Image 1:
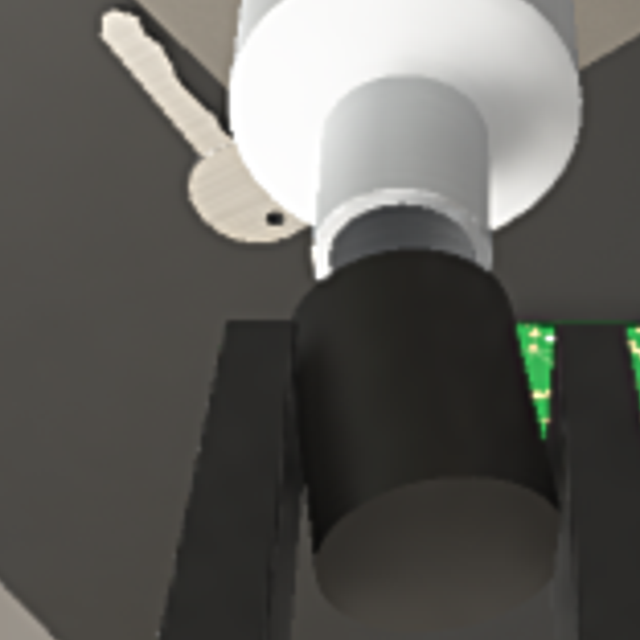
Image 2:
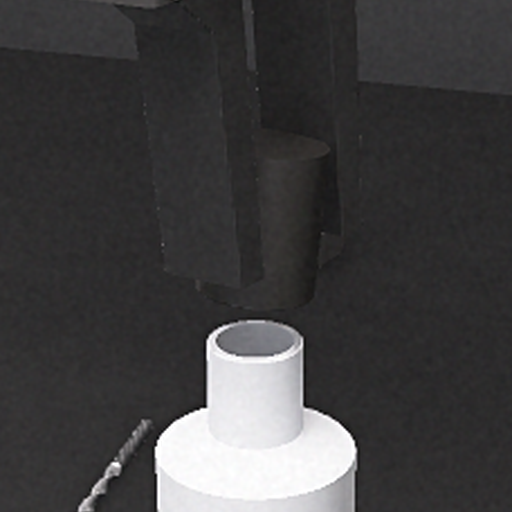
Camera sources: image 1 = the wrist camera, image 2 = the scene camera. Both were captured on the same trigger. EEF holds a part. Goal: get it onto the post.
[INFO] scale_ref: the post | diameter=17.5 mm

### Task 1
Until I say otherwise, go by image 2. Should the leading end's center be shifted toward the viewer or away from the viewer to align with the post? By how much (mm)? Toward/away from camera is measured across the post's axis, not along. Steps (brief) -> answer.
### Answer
Image 2: leading end at (254, 291), post at (255, 340)
Image 1: leading end at (400, 331), post at (402, 260)
Let g be the gap along the axis, d the offset away from image 2's camera, and s the offset to the right in image 2
s ≈ 0.0 mm
In image 2 it looks 8.7 mm out along the axis: 0.9 g + 0.43 d = 8.7
In image 1 it looks 6.5 mm out along the axis: 0.68 g - 0.47 d + 0.57 s = 6.5
Solving: g = 9.6 mm, d = 0.1 mm
Final answer: 0.1 mm toward
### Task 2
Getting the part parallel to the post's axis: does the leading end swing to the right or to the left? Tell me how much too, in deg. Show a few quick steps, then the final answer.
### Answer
Leading end at (254, 291)
20 mm back along its center line: (265, 181)
If it were straight, that would be at (254, 185)
The difference has a component of 10.9 px to the right
At about 5.75 px/mm, that's 10.9 / 5.75 = 1.9 mm
Its rear end leans asin(1.9 / 20) = 5° that way, so its leading end points to the left
Final answer: 5 degrees right
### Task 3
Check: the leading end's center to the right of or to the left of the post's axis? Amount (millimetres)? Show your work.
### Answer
Leading end at (254, 291), post at (255, 340)
Gap along the axis ≈ 9.6 mm
Pushed straight on, it lands at (255, 340)
Its miss has a component of 0.0 px to the left
Scale that way ≈ 5.54 px/mm
Offset = 0.0 / 5.54 = 0.0 mm
Final answer: 0.0 mm
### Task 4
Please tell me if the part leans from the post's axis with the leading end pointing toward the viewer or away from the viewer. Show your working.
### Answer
If it were straight, the part would be seen about 66° from end-on
It's seen about 72° from end-on
Its rear end leans 72 - 66 = 6° away from the viewer, so its leading end points toward the viewer
Final answer: Toward
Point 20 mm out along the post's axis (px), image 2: (254, 237)
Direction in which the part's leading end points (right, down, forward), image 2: [-0.08, 0.91, 0.40]
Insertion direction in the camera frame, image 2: [0.01, 0.86, 0.50]
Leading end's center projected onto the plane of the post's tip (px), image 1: (402, 260)
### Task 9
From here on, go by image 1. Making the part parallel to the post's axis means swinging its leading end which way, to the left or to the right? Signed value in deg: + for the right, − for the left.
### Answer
8
